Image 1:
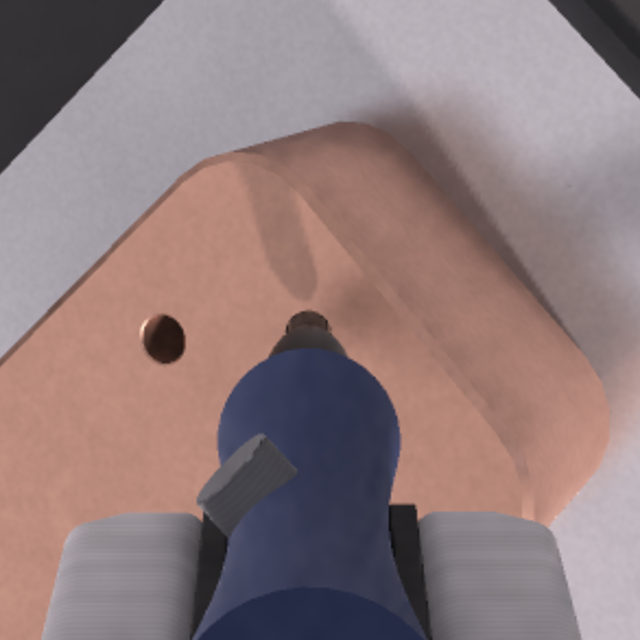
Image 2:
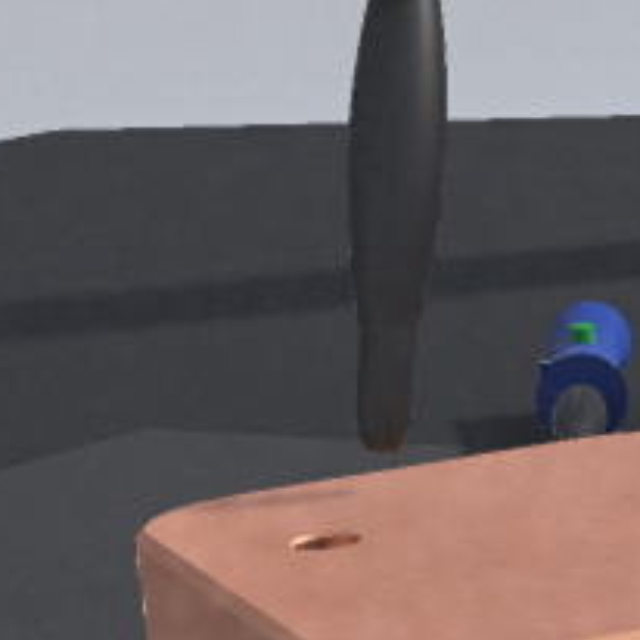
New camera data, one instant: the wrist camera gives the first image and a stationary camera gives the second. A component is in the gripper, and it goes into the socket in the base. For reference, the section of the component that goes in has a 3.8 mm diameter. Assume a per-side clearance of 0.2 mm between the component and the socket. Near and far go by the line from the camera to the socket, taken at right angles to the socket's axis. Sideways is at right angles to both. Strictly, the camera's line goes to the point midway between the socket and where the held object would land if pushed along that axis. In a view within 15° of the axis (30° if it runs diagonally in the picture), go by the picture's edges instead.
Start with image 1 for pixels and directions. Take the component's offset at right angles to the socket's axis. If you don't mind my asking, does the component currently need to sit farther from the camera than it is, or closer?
farther
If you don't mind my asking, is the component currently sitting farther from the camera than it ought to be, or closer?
closer
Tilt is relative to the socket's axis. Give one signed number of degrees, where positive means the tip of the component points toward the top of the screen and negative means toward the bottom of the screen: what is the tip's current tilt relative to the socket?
9
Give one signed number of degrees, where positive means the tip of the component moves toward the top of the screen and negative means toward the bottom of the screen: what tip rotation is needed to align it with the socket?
-9
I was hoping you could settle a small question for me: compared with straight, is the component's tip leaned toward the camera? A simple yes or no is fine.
No
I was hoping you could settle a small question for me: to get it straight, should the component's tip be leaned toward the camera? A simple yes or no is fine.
Yes
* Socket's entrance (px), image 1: (162, 339)
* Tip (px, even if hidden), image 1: (308, 329)
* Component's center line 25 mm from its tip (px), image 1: (308, 403)
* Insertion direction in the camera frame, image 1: [0.41, 0.03, 0.91]
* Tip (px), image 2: (382, 449)
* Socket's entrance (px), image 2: (325, 541)
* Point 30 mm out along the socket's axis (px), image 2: (272, 54)
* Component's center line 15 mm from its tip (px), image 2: (392, 228)
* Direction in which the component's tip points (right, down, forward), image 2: [-0.05, 0.99, -0.12]
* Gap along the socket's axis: 3 mm
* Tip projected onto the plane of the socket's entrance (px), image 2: (386, 488)
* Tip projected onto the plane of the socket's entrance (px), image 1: (321, 323)
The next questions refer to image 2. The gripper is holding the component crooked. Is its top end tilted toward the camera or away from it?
away
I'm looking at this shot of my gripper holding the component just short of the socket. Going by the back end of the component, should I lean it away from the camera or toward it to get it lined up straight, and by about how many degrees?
Toward the camera, 22°
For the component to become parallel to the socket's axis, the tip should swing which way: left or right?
Right
